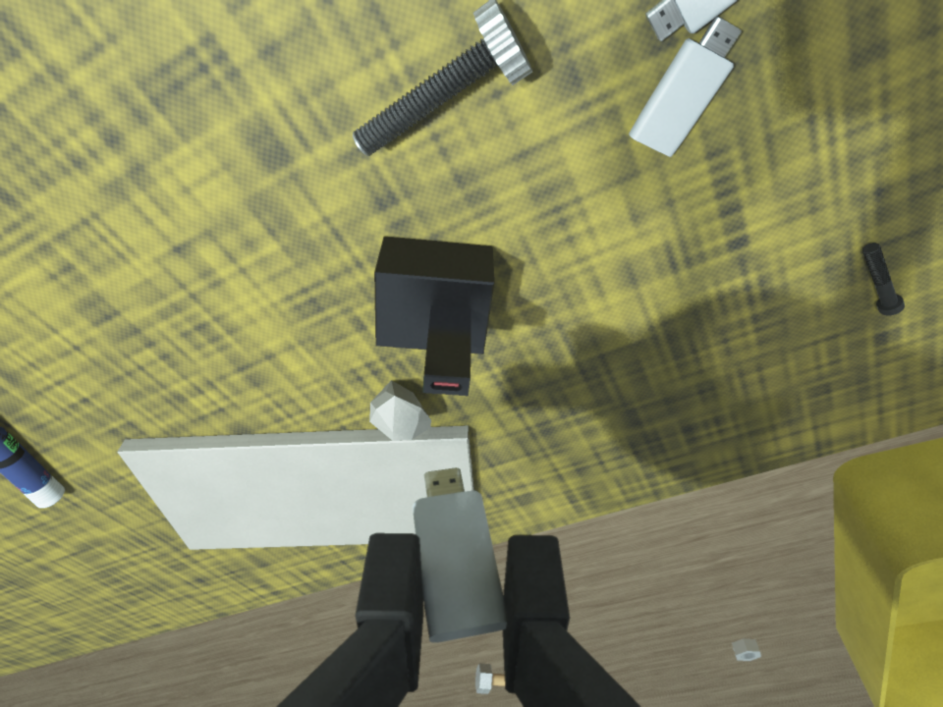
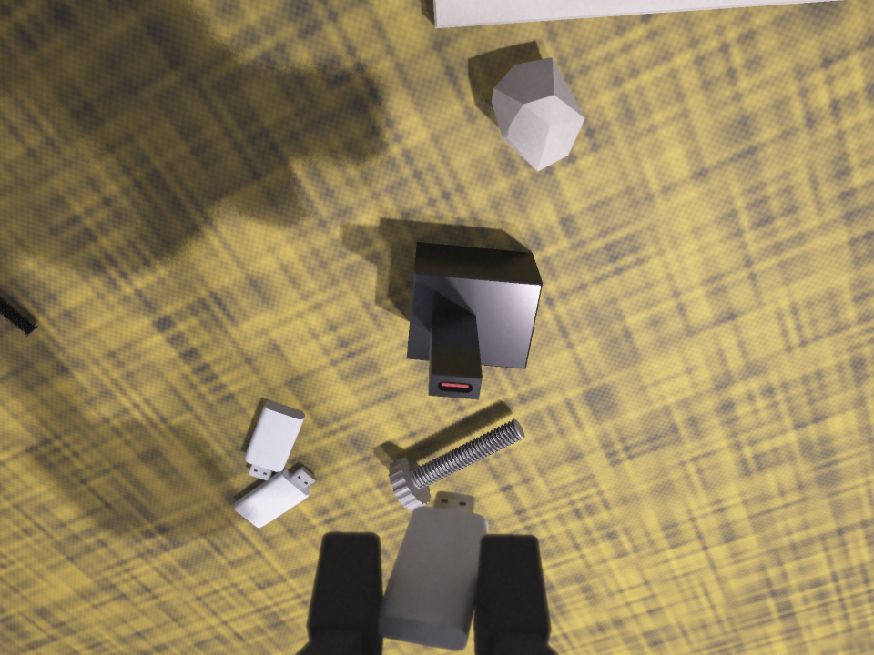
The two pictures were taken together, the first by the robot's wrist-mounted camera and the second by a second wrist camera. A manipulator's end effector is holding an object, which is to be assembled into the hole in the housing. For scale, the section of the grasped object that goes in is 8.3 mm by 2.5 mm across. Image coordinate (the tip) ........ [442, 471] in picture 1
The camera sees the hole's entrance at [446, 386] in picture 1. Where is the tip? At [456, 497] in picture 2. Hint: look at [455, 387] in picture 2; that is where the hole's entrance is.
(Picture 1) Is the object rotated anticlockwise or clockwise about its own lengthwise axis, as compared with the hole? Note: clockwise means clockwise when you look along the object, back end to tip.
anticlockwise

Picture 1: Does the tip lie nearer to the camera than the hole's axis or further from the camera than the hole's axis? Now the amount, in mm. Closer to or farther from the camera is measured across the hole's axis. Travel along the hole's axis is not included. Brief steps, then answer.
Picture 1: tip at [442, 471], hole at [446, 386]
Picture 2: tip at [456, 497], hole at [455, 387]
Let g be the gap along the axis, d the offset away from picture 1's camera, and s the offset to the right in picture 1
s ≈ 0.1 mm
In picture 1 it looks 19.1 mm out along the axis: 0.69 g + 0.72 d = 19.1
In picture 2 it looks 22.5 mm out along the axis: 0.57 g - 0.82 d - 0.09 s = 22.5
Solving: g = 32.6 mm, d = -4.8 mm
=> nearer, 4.8 mm

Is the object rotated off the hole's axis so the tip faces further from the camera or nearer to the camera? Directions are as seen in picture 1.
nearer

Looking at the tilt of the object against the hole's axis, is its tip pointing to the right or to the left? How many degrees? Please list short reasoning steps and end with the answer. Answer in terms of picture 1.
Tip at [442, 471]
30 mm back along its center line: [465, 609]
If it were straight, that would be at [434, 605]
The difference has a component of 31.3 px to the right
At about 5.42 px/mm, that's 31.3 / 5.42 = 5.8 mm
Its back end leans asin(5.8 / 30) = 11° that way, so its tip points to the left
=> left, 11 deg
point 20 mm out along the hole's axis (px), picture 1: [443, 442]
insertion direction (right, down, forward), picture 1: [0.00, -0.65, 0.76]
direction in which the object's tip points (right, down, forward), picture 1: [-0.18, -0.71, 0.68]
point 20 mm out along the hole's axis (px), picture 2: [457, 439]
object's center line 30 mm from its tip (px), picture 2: [426, 612]
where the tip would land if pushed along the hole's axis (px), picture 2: [453, 403]
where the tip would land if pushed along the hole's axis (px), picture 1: [447, 373]
